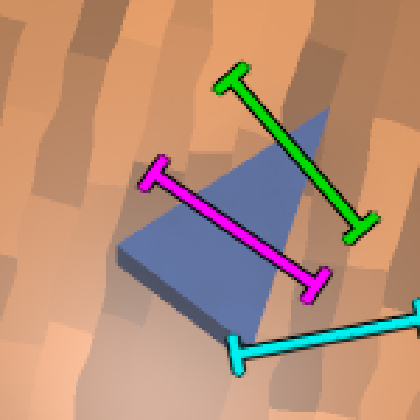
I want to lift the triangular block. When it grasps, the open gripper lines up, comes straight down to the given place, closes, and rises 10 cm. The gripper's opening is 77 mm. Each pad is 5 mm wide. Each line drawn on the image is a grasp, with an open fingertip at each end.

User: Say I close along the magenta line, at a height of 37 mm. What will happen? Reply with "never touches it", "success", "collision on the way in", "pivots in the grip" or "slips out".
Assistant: success
